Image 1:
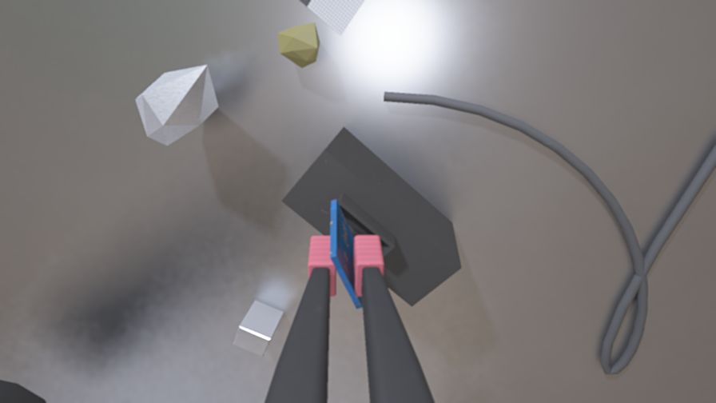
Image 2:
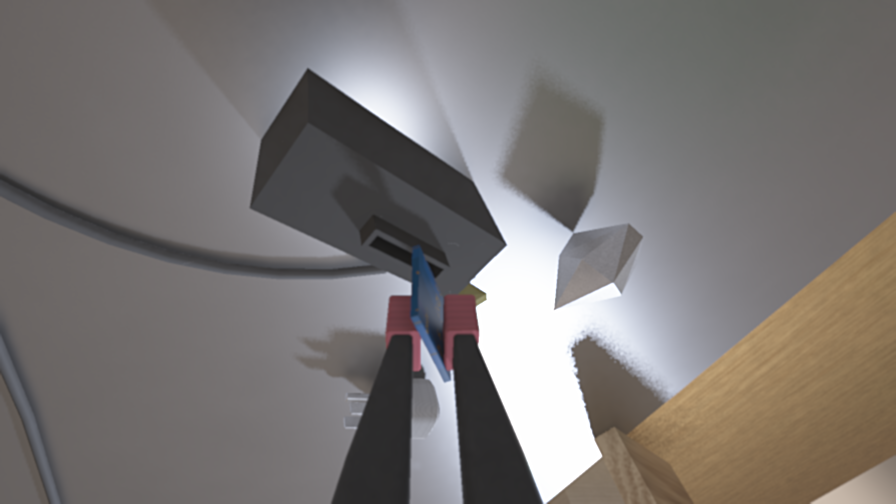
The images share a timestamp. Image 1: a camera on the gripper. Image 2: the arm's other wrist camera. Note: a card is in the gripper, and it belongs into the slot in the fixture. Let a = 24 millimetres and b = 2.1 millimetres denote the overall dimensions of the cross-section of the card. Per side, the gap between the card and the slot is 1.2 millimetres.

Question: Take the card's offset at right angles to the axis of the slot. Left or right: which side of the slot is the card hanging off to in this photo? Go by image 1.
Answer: left

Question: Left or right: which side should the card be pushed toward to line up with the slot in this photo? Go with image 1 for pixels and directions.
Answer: right

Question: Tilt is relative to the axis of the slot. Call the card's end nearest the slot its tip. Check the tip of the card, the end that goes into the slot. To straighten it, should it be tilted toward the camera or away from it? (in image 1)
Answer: Away from it

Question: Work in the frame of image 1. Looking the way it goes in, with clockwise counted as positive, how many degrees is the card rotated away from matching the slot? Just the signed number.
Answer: +31

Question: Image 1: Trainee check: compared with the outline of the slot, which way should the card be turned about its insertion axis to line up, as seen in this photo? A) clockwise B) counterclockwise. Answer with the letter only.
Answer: B

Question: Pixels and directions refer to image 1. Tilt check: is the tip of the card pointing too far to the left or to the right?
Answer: left

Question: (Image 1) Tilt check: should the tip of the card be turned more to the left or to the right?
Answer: right

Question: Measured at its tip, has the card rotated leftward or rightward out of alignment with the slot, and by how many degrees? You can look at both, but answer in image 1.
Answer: Leftward, 12°

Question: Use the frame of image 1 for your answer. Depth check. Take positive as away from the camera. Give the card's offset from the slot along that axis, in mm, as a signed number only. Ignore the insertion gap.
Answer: -3

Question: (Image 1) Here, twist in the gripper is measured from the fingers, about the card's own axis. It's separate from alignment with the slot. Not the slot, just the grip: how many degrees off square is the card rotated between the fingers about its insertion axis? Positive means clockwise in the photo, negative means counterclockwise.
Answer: -21°
